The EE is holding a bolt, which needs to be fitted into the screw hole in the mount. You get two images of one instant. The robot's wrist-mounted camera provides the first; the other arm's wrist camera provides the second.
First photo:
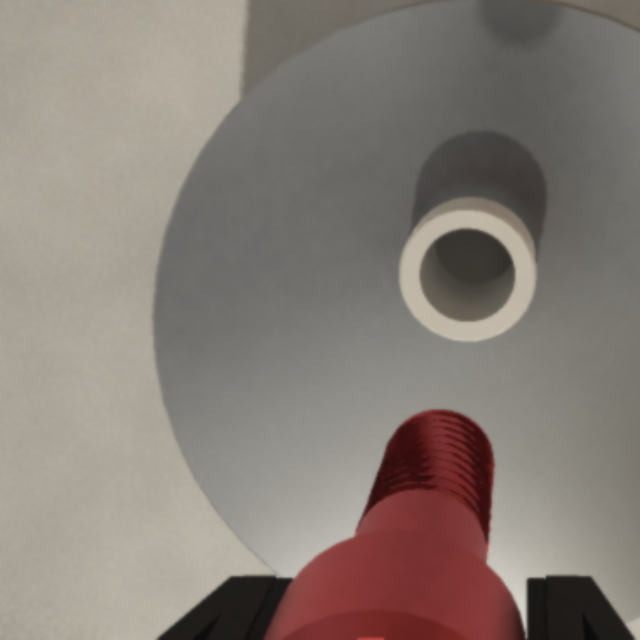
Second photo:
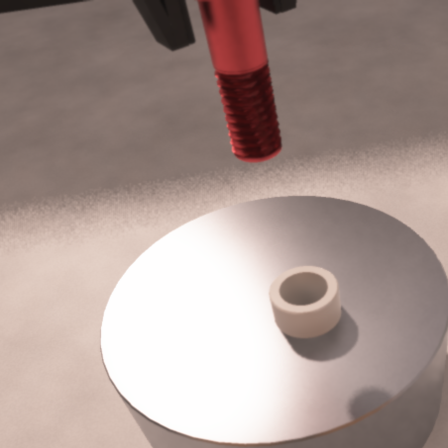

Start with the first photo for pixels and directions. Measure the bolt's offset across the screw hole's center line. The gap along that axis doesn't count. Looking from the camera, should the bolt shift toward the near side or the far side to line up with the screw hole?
Near side
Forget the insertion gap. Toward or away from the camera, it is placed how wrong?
Too far away from the camera
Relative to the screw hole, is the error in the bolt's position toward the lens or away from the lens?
Away from the lens
